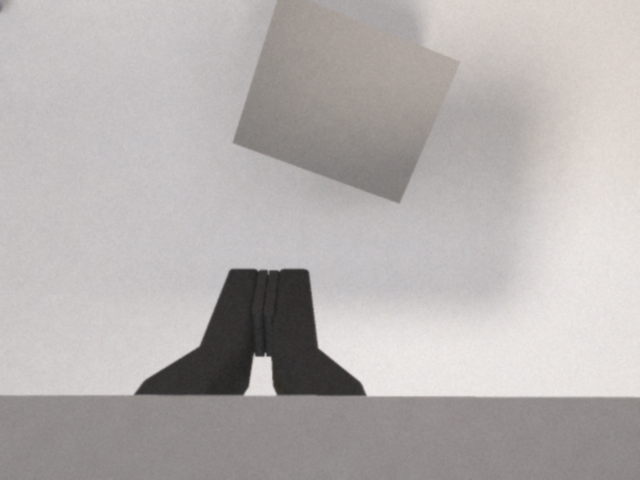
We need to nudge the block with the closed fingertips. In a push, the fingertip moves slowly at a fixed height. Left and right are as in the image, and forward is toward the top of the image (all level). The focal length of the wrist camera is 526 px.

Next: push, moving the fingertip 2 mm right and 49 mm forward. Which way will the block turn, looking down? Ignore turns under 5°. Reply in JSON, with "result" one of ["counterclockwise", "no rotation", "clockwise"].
{"result": "clockwise"}

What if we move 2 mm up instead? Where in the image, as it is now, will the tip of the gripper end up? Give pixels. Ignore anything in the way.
[268, 295]

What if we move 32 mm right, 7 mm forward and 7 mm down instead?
[411, 248]
